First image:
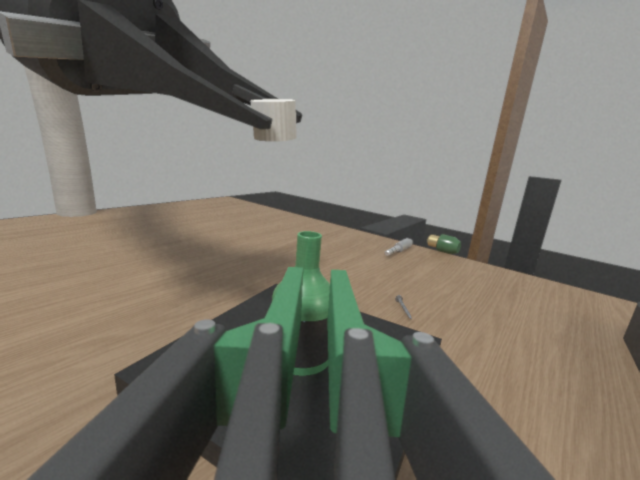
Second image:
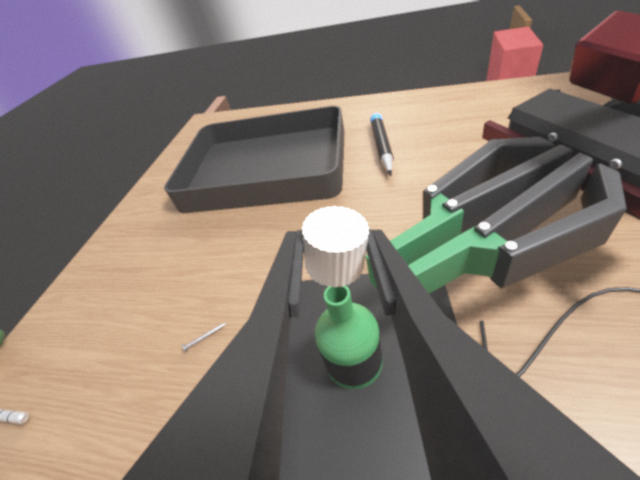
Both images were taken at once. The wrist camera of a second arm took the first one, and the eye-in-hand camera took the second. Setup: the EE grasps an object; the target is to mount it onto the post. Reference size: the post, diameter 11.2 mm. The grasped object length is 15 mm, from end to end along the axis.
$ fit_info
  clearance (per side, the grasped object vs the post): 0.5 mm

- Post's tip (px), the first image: (309, 234)
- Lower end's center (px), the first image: (275, 138)
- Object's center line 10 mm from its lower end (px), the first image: (273, 113)
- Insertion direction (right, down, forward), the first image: [-0.08, 0.95, 0.30]
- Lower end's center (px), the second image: (334, 263)
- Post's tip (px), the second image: (336, 293)
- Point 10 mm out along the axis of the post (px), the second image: (333, 279)
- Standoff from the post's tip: 41 mm
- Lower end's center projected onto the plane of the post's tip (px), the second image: (350, 329)
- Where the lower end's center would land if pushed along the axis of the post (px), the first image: (272, 228)
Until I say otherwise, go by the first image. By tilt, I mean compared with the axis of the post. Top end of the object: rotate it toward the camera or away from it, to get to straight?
Away
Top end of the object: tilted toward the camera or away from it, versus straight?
Toward
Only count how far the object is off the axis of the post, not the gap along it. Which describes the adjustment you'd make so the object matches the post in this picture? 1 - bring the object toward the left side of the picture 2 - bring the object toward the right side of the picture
2
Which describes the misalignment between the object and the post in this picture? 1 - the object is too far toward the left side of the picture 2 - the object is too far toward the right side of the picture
1
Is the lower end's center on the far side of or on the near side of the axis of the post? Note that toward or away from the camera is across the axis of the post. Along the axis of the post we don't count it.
Far side
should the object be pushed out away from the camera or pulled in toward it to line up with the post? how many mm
pulled in toward the camera, 5 mm
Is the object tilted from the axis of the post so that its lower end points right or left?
Right
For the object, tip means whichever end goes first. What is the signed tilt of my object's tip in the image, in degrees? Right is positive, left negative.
5°
